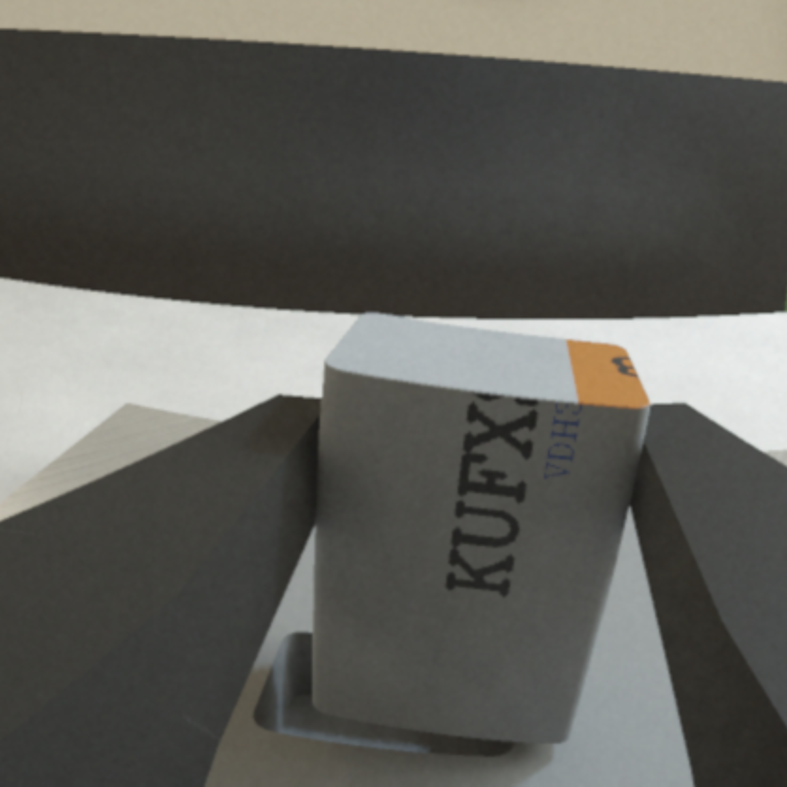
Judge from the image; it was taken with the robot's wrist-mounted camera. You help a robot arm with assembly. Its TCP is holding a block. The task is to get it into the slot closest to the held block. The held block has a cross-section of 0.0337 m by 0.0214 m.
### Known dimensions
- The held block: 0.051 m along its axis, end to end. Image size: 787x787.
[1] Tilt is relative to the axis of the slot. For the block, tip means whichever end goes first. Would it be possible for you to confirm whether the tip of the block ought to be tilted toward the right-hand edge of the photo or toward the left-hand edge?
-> It ought to be tilted toward the right-hand edge.
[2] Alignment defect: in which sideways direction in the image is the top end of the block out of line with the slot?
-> Right
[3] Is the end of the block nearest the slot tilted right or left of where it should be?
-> left
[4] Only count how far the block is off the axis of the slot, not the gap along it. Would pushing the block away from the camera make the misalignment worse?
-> No
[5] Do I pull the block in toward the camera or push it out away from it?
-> Push it out away from the camera, 1 mm.
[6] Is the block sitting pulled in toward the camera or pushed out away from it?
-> Pulled in toward the camera, 1 mm.
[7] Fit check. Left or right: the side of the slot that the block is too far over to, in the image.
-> Right
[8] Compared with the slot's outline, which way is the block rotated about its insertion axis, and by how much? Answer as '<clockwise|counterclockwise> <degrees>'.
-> clockwise 2
